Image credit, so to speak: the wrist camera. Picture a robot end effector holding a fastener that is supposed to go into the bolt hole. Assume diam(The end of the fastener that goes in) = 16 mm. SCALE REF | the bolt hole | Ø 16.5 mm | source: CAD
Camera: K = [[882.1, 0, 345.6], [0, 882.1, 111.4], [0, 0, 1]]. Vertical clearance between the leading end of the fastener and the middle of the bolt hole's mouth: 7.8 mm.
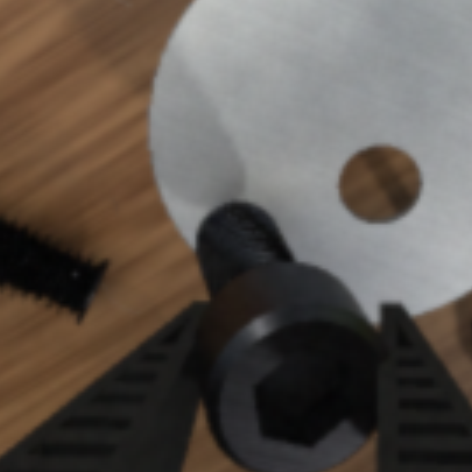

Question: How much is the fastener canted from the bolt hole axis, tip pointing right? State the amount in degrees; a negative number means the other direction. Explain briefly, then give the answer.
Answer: Tip at [236, 239]
50 mm back along its center line: [293, 372]
If it were straight, that would be at [217, 395]
The difference has a component of 76.7 px right
At about 7.57 px/mm, that's 76.7 / 7.57 = 10.1 mm
Its rear end leans asin(10.1 / 50) = 12° that way, so its tip points left
So: -12

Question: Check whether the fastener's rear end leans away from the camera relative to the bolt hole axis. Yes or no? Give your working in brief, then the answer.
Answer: If it were straight, the fastener would be seen about 24° from end-on
It's seen about 23° from end-on
Its rear end leans 24 - 23 = 1° toward the camera, so its tip points away from the camera
So: no

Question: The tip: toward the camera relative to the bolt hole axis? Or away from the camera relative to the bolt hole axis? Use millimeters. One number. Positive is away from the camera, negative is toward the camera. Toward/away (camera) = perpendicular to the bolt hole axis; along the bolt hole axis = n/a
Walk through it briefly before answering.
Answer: Tip at [236, 239], bolt hole at [380, 185]
Gap along the axis ≈ 7.8 mm
Pushed straight in, it lands at [238, 223]
Its miss has a component of 25.1 px away from the camera
Scale that way ≈ 4.78 px/mm
Offset = 25.1 / 4.78 = 5.3 mm
So: 5.3

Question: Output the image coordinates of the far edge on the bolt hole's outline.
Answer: [382, 224]

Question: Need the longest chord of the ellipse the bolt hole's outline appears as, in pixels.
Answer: 85 px

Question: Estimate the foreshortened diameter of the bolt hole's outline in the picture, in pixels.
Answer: 78 px

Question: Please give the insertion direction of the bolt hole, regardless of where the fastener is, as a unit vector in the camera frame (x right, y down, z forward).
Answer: [-0.07, -0.27, 0.96]

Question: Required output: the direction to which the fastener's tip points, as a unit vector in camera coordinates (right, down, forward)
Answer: [-0.27, -0.22, 0.94]

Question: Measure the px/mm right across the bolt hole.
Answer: 5.1

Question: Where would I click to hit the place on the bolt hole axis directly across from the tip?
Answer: [384, 200]

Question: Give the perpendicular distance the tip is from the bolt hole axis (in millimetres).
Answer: 28.7 mm
